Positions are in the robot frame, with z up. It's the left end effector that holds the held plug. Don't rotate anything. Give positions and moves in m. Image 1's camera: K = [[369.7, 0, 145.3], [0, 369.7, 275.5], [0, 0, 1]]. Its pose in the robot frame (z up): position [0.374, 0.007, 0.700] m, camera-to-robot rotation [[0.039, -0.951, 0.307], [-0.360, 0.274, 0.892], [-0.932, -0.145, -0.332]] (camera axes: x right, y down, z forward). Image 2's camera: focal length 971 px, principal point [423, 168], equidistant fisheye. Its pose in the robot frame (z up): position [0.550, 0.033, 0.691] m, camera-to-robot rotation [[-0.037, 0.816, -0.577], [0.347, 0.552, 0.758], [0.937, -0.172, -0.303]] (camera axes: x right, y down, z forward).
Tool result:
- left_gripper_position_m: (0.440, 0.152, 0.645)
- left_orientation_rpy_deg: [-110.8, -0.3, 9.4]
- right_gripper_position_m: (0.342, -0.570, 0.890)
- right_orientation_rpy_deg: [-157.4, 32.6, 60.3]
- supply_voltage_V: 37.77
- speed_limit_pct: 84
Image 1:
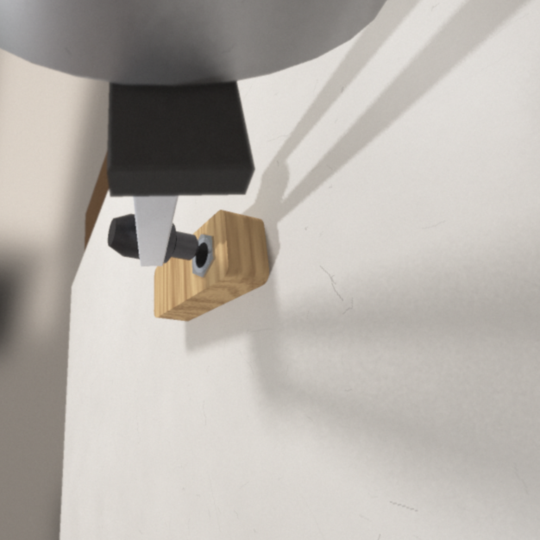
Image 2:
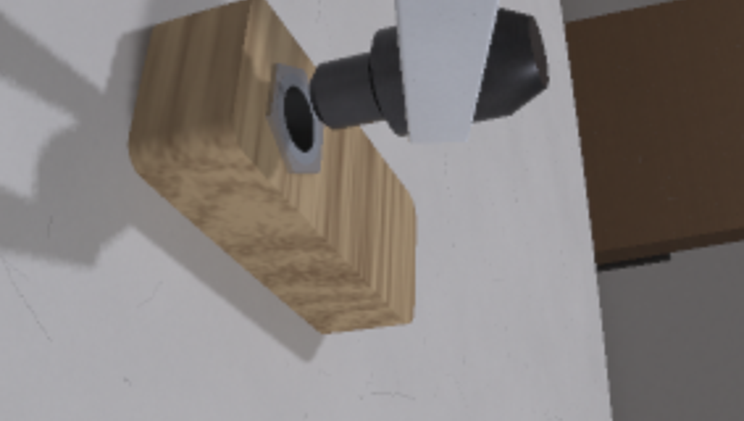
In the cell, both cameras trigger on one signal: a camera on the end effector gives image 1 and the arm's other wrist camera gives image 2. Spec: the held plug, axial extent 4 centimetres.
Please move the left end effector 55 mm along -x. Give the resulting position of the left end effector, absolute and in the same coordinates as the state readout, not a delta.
(0.385, 0.152, 0.645)

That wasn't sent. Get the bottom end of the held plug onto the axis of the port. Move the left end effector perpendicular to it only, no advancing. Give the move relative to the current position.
(-0.001, 0.005, 0.000)

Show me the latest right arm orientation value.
[-157.4, 32.6, 60.3]
